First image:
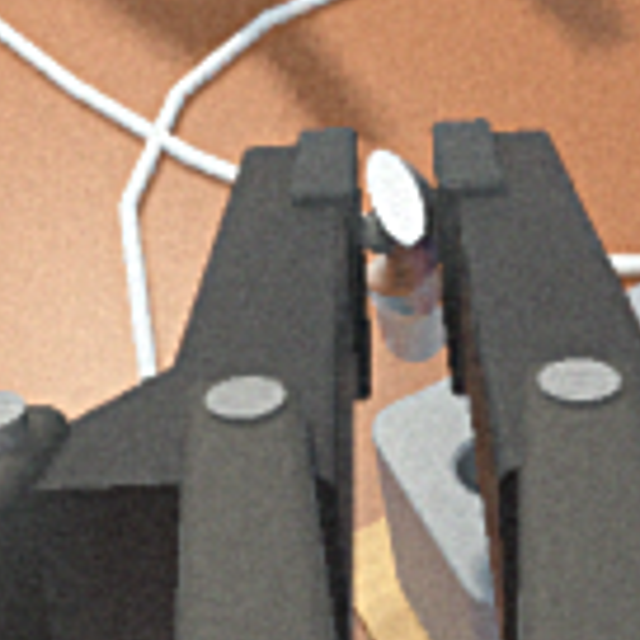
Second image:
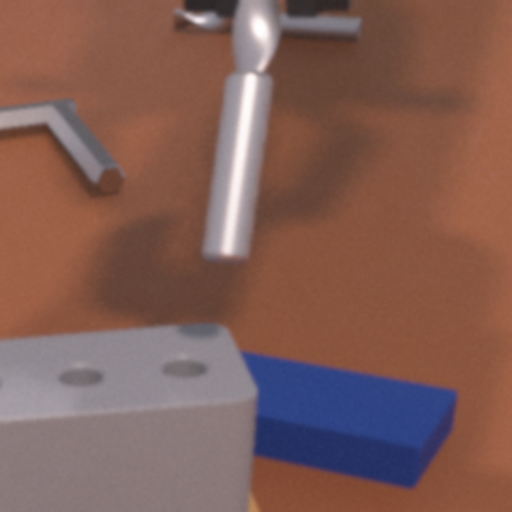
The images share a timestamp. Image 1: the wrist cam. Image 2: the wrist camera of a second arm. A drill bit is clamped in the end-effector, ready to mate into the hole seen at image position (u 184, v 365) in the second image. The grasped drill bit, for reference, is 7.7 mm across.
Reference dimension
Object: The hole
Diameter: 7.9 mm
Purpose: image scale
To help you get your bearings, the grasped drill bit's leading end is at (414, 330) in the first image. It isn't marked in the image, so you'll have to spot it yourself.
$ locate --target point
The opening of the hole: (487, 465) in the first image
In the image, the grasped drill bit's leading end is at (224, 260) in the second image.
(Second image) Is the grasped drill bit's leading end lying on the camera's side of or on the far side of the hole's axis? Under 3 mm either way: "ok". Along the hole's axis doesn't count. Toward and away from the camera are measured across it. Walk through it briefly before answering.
The second image: leading end at (224, 260), hole at (184, 365)
The first image: leading end at (414, 330), hole at (487, 465)
Let g be the gap along the axis, d the offset away from the second image's camera, and s the offset to the right in the second image
s ≈ 5.9 mm
In the second image it looks 17.2 mm out along the axis: 0.89 g + 0.45 d = 17.2
In the first image it looks 15.7 mm out along the axis: 0.54 g - 0.82 d - 0.2 s = 15.7
Solving: g = 22.3 mm, d = -5.9 mm
Final answer: Camera's side
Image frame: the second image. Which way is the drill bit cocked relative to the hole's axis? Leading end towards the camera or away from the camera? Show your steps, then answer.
If it were straight, the drill bit would be seen about 67° from end-on
It's seen about 95° from end-on
Its back end leans 95 - 67 = 28° away from the camera, so its leading end points towards the camera
Final answer: Towards
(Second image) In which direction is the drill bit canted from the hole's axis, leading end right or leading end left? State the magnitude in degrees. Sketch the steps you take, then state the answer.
Leading end at (224, 260)
30 mm back along its center line: (250, 73)
If it were straight, that would be at (234, 78)
The difference has a component of 17.1 px right
At about 6.45 px/mm, that's 17.1 / 6.45 = 2.7 mm
Its back end leans asin(2.7 / 30) = 5° that way, so its leading end points left
Final answer: 5 degrees left
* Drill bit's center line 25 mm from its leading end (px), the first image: (408, 292)
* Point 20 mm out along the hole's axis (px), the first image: (479, 369)
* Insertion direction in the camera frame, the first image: [0.13, 0.72, 0.68]
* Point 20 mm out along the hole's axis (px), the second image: (188, 259)
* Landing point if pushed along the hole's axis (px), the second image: (217, 382)
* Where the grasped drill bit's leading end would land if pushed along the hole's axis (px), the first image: (428, 438)
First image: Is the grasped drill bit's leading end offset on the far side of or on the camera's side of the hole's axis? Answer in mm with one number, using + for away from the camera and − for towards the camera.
4.6
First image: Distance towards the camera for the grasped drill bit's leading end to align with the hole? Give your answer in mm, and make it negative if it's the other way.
4.6
